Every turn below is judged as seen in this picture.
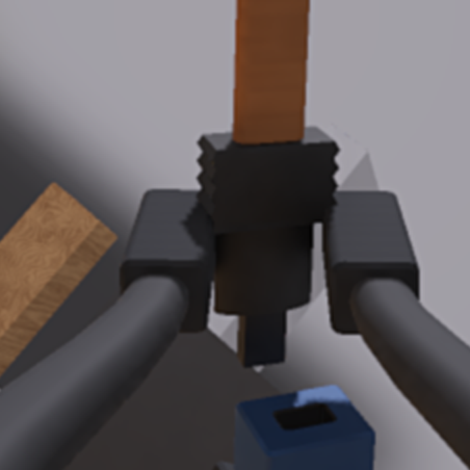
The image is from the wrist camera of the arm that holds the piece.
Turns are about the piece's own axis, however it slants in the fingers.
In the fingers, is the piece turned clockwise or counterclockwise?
Counterclockwise
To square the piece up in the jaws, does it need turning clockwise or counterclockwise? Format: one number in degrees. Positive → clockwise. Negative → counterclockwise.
+20
